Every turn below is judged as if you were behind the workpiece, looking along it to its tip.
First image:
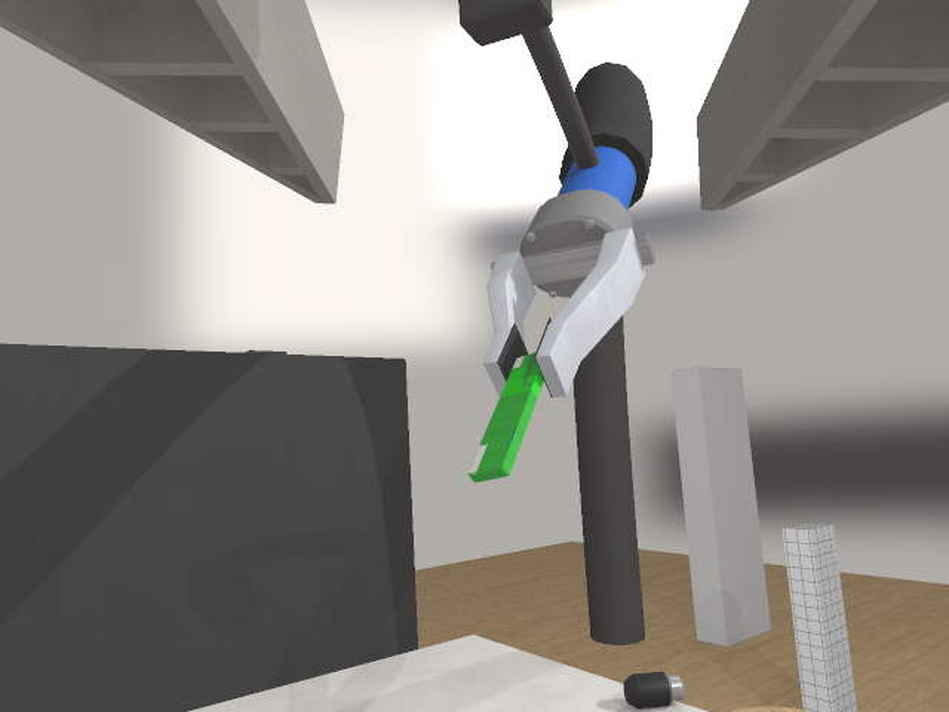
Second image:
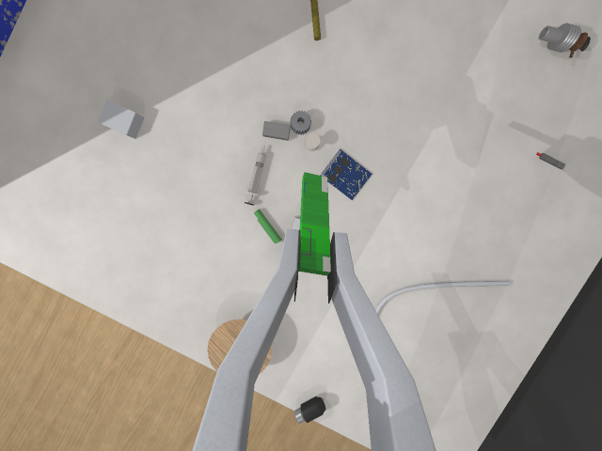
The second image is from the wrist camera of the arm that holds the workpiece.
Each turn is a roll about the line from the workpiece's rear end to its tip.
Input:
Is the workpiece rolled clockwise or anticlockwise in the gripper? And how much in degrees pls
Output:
Clockwise, 11.0°
